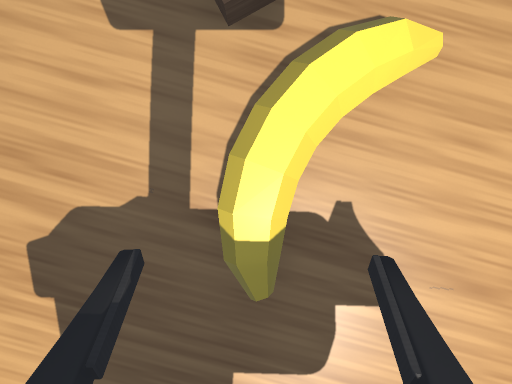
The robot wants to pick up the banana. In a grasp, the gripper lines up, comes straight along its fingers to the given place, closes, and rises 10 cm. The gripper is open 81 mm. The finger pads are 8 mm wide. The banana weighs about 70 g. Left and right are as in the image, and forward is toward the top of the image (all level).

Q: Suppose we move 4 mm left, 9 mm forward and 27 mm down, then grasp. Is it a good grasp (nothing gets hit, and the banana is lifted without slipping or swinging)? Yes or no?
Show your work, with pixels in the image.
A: Open fingertips: [155, 220] and [340, 225]
Their height above the table: 10 mm
Way in: clear.
The fingers overlap it by 18 mm from their tips.
Width at the pads: 28 mm
Once gripped, the pads press on it about 10° from head-on.
Weight: about 70 g
Center of mass: [301, 136]
The pads can hold that.
Answer: Yes

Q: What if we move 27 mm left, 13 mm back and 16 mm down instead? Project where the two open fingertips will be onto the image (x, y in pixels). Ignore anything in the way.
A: [90, 278] and [289, 284]
